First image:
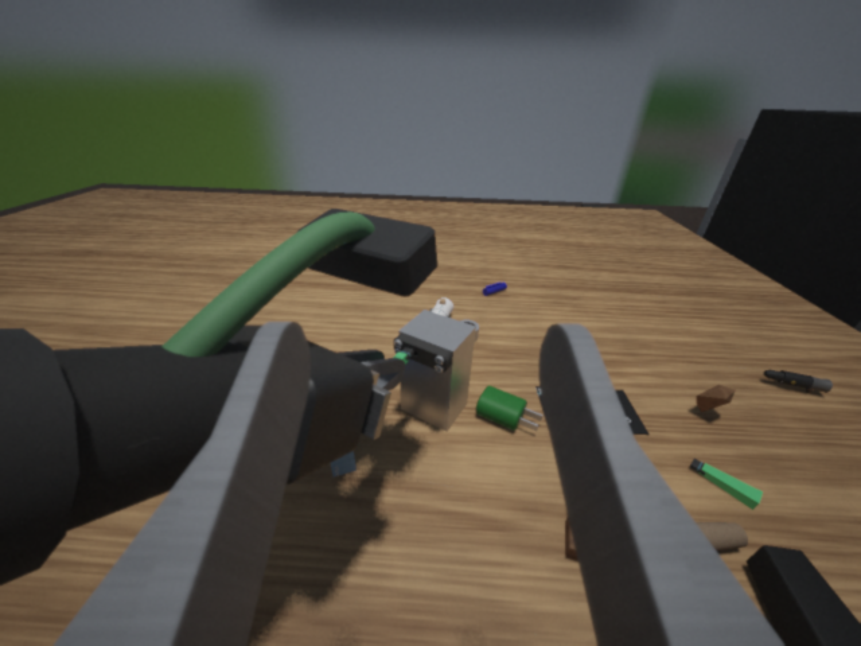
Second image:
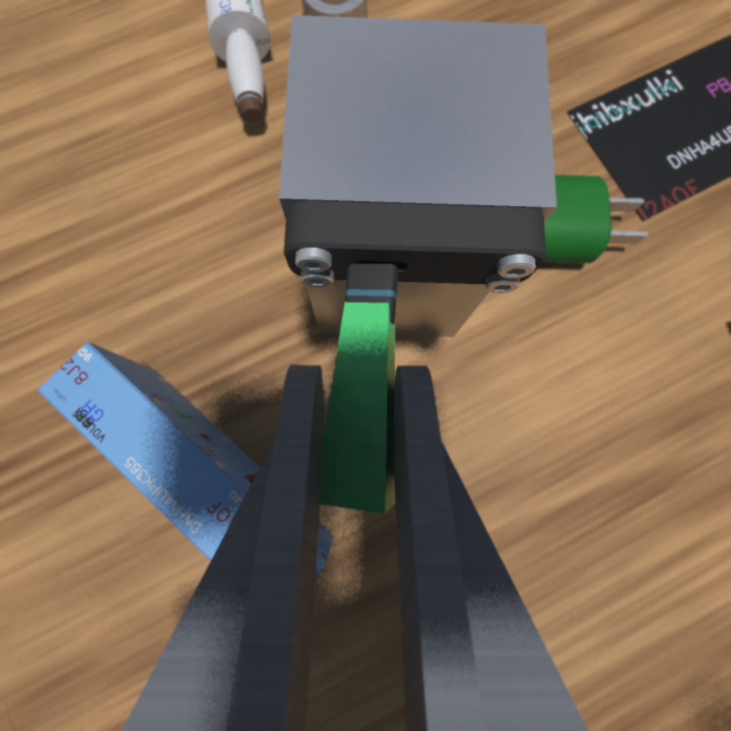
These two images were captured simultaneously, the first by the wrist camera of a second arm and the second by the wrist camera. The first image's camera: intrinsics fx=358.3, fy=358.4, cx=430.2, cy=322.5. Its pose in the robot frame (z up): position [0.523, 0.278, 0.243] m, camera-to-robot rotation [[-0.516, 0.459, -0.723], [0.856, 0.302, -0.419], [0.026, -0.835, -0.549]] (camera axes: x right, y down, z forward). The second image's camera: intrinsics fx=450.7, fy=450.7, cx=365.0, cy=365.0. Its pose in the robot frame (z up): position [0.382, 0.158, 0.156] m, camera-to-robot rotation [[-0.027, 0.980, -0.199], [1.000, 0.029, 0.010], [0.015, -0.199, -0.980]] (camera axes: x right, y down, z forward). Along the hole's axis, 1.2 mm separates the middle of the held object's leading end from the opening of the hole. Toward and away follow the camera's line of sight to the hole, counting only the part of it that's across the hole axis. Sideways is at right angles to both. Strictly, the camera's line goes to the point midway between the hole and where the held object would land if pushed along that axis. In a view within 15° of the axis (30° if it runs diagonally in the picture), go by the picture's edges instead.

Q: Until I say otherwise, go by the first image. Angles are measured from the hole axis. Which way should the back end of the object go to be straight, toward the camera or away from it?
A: Toward the camera, by 9°.
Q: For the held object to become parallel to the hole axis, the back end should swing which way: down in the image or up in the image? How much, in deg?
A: 3 deg up
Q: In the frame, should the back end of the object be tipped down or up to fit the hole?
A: up
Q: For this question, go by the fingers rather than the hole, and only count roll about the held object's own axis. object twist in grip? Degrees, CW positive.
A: -16°
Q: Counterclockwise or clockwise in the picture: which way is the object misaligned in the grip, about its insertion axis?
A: counterclockwise
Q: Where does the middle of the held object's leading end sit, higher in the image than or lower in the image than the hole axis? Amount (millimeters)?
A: 2.7 mm higher
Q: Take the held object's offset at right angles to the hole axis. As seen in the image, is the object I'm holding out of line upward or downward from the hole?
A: upward
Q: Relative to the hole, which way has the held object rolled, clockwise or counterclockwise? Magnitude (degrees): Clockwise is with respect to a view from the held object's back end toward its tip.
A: 16 deg counterclockwise
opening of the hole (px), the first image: [412, 352]
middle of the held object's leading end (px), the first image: [409, 350]
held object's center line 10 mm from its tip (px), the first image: [401, 358]
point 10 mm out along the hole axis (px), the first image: [404, 359]
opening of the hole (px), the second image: [381, 266]
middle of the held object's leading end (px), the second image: [373, 266]
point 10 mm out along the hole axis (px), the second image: [380, 318]
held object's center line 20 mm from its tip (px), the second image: [364, 377]
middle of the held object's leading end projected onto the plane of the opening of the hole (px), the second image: [373, 260]
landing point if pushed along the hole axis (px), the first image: [410, 349]
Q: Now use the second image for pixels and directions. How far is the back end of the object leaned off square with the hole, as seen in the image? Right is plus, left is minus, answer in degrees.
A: -3°
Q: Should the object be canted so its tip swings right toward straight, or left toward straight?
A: Left
